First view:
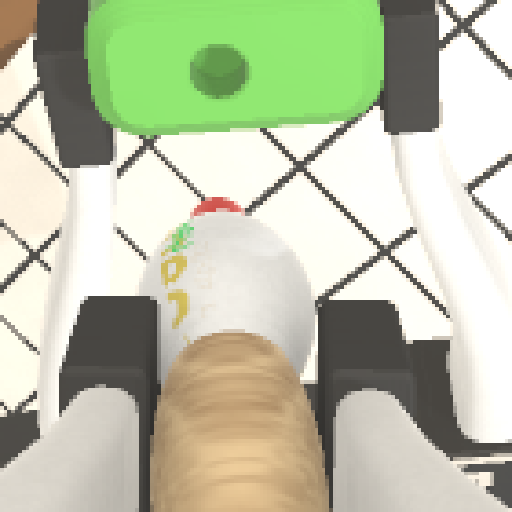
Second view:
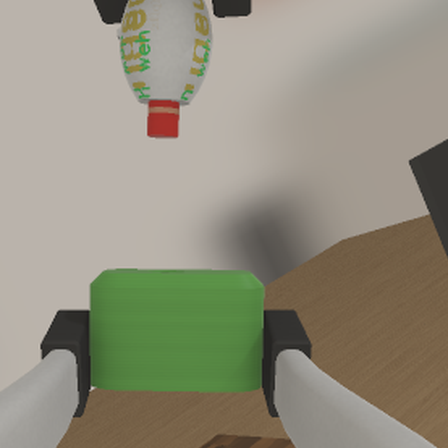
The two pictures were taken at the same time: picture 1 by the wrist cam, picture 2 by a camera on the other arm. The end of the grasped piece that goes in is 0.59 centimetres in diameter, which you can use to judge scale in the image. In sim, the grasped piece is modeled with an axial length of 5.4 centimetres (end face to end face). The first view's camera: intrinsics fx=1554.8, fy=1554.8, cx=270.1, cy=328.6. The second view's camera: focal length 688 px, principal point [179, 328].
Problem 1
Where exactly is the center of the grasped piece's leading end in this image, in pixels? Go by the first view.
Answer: [217, 220]

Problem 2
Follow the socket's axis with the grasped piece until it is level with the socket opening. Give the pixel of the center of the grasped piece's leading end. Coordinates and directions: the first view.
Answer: [216, 108]

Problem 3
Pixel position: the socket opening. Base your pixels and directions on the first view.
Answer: [218, 73]

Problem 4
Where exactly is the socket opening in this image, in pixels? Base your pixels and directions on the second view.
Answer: [166, 271]

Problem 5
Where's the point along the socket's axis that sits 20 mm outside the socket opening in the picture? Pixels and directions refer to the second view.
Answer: [167, 168]

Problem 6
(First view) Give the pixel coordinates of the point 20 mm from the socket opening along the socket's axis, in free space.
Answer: [219, 156]

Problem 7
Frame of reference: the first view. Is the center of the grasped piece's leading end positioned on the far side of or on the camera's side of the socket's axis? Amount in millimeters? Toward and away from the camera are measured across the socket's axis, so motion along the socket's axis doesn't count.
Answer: far side, 4.6 mm

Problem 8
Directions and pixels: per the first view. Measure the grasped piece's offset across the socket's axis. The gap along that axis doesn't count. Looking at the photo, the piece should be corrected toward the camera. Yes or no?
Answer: Yes

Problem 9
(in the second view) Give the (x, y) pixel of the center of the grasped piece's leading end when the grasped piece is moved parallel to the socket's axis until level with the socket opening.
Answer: [162, 273]

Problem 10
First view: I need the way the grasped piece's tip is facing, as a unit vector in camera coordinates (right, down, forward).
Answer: [-0.07, -0.58, 0.81]

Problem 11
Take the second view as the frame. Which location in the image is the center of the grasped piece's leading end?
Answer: [162, 136]

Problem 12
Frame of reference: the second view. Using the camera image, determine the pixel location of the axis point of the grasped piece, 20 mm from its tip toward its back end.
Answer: [166, 23]

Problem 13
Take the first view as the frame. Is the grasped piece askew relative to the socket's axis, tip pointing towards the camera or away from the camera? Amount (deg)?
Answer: towards, 1°

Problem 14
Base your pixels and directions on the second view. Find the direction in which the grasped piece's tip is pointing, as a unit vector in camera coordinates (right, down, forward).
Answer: [-0.04, 0.98, 0.17]

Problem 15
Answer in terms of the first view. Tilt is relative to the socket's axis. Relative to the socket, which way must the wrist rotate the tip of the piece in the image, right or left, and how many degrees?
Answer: Right, 2 degrees

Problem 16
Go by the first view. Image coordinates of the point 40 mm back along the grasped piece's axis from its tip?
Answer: [238, 478]
